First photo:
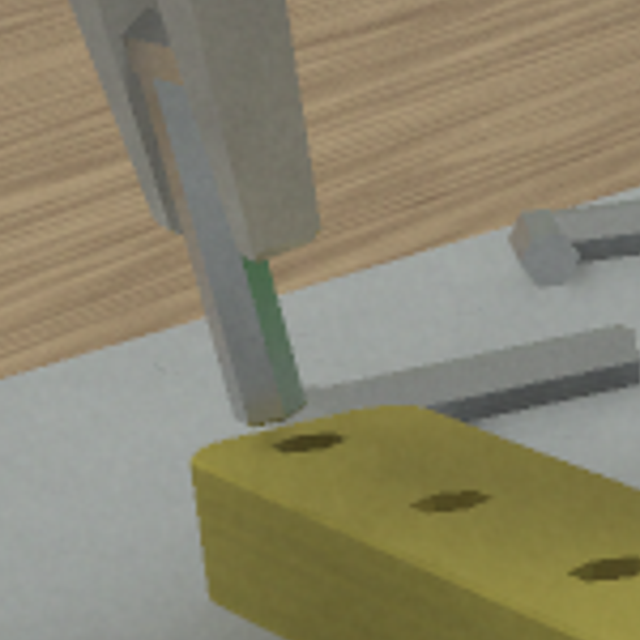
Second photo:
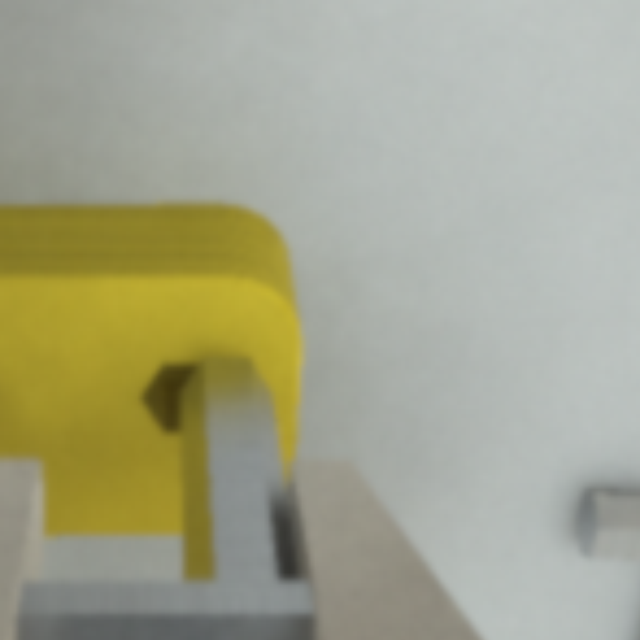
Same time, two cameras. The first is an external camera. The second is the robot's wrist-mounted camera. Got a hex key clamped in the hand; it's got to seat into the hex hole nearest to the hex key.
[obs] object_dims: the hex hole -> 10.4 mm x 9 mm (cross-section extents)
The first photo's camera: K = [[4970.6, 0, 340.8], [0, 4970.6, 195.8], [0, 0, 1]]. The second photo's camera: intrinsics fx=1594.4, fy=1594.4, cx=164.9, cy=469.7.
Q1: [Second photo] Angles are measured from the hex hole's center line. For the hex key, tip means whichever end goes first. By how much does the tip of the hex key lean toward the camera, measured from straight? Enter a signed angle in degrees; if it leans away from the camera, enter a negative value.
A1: -8°
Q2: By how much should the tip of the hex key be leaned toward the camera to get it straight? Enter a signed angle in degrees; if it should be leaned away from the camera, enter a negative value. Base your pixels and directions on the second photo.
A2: 8°
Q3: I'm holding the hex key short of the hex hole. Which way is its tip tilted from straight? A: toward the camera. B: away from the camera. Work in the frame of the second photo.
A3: B
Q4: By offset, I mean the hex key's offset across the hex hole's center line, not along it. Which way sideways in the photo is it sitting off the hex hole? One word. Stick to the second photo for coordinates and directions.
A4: right
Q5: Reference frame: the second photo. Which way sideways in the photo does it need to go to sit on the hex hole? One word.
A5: left
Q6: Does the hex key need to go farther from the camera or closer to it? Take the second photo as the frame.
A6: Farther from the camera, by 2.8 mm.
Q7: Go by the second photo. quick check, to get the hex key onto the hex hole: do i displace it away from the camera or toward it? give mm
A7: away from the camera, 2.8 mm
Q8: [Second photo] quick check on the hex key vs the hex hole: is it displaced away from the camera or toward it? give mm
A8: toward the camera, 2.8 mm
